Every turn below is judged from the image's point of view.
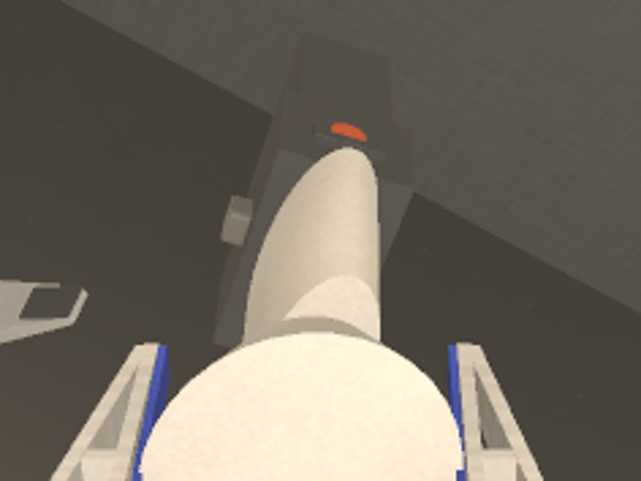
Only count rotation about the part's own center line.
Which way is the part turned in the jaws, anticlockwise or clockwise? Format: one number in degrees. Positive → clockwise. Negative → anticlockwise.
19
